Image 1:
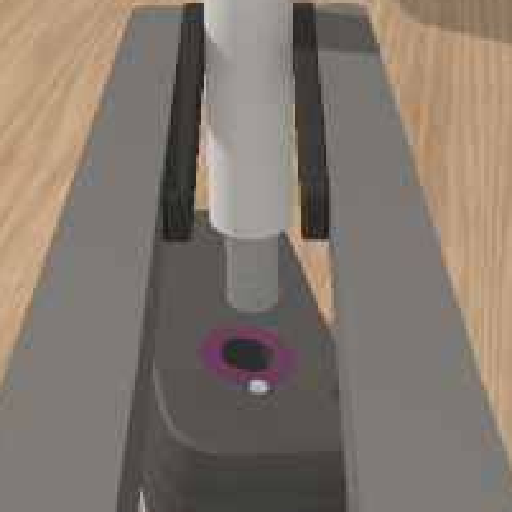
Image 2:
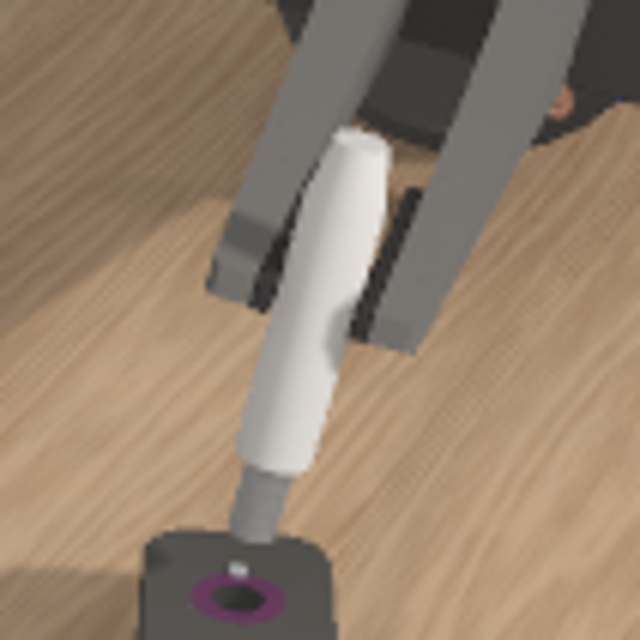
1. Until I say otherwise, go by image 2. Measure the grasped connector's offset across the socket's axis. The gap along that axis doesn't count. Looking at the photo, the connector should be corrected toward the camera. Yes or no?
Yes

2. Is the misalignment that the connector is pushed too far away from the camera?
Yes

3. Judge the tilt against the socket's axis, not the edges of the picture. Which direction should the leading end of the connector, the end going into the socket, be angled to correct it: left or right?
right

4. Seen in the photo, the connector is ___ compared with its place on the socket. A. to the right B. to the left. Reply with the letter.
A
